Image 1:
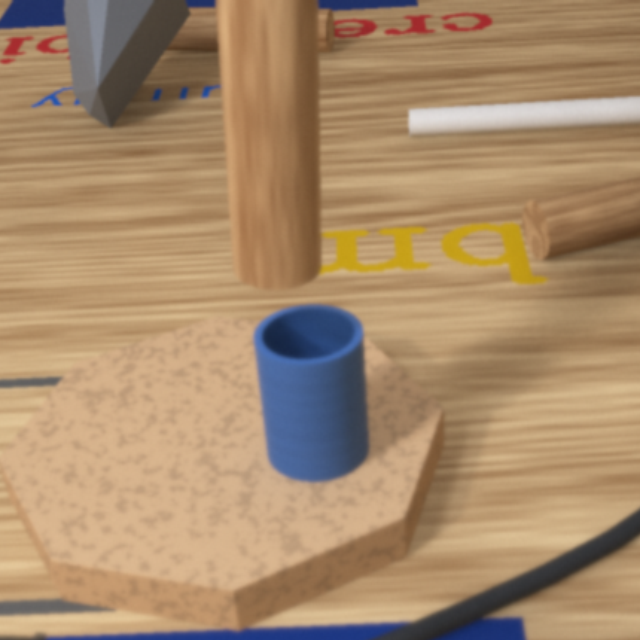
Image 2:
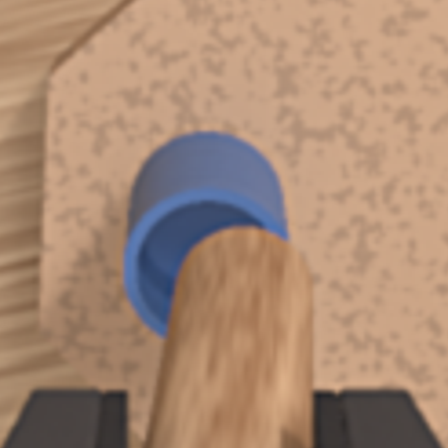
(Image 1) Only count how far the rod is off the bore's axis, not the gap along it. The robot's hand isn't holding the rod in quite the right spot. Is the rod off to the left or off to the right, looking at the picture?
It's off to the left.
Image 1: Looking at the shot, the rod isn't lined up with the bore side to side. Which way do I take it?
Right
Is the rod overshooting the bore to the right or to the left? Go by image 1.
left
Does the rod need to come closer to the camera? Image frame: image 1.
No.
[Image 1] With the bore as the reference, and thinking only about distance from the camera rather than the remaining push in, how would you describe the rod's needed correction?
Further from the camera
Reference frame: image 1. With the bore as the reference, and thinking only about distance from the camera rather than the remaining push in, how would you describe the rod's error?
Closer to the camera than the target
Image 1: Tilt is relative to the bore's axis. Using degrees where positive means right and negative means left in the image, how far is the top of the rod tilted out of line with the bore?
3.1°
